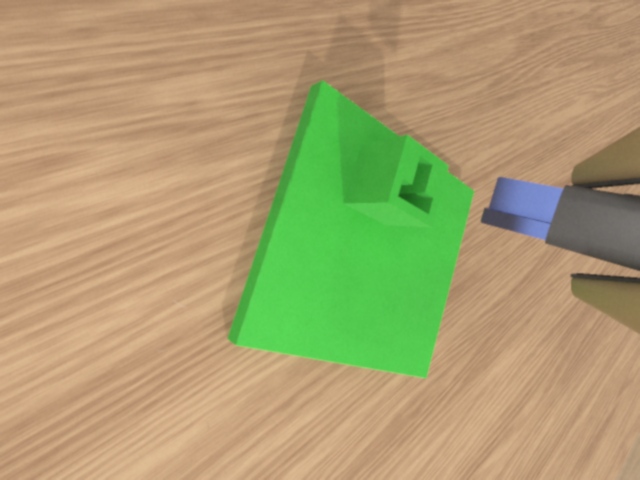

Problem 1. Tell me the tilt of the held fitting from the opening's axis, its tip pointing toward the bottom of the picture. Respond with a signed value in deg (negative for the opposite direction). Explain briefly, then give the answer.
Tip at [493, 199]
30 mm back along its center line: [621, 228]
If it were straight, that would be at [621, 196]
The difference has a component of 34.1 px toward the bottom of the picture
At about 4.33 px/mm, that's 34.1 / 4.33 = 7.9 mm
Its back end leans asin(7.9 / 30) = 15° that way, so its tip points toward the top of the picture
=> -15
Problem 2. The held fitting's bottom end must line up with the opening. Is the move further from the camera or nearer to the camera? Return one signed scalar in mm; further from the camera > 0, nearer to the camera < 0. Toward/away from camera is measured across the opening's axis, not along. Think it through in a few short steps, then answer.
Tip at [493, 199], opening at [420, 182]
Gap along the axis ≈ 14.5 mm
Pushed straight in, it lands at [450, 200]
Its miss has a component of 29.4 px further from the camera
Scale that way ≈ 2.08 px/mm
Offset = 29.4 / 2.08 = 14.1 mm
=> -14.1
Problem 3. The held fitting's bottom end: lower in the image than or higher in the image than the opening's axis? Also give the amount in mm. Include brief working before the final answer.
Tip at [493, 199], opening at [420, 182]
Gap along the axis ≈ 14.5 mm
Pushed straight in, it lands at [450, 200]
Its miss has a component of 19.5 px toward the bottom of the picture
Scale that way ≈ 3.27 px/mm
Offset = 19.5 / 3.27 = 6.0 mm
=> 6.0 mm lower
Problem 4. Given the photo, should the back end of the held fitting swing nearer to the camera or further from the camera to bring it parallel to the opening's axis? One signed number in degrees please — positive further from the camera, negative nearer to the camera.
-15
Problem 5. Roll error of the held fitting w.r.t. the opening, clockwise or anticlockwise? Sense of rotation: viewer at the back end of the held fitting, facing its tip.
Anticlockwise
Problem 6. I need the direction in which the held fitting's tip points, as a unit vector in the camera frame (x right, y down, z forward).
[-0.75, -0.30, 0.59]
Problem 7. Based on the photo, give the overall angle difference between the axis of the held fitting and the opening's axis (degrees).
21
